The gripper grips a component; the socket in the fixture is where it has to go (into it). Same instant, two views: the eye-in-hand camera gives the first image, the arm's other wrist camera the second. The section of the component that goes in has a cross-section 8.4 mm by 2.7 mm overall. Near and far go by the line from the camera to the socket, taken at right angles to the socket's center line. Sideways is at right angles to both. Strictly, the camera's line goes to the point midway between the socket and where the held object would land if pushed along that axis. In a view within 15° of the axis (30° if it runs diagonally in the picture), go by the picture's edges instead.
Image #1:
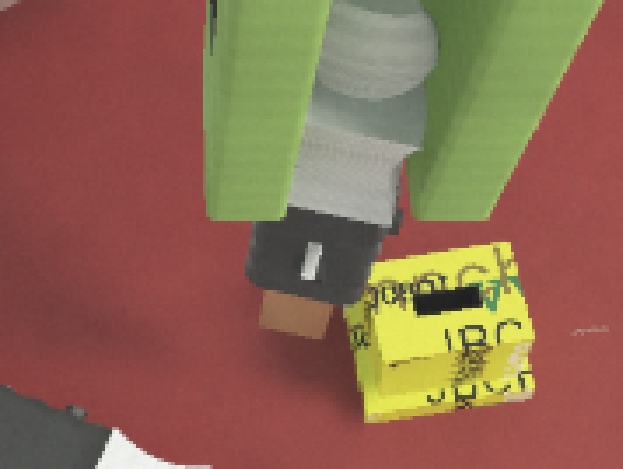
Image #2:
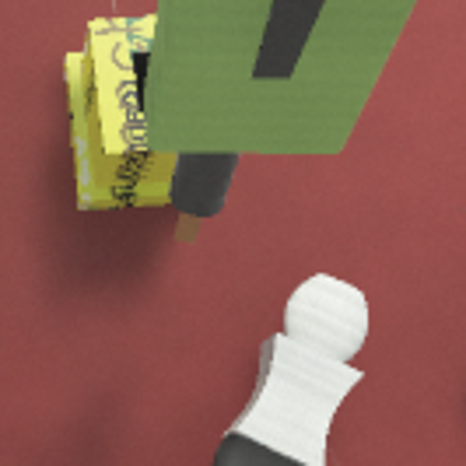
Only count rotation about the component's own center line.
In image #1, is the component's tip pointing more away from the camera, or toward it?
away

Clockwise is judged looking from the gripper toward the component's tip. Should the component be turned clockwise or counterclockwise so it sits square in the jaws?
counterclockwise

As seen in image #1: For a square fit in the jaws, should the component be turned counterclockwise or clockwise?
counterclockwise
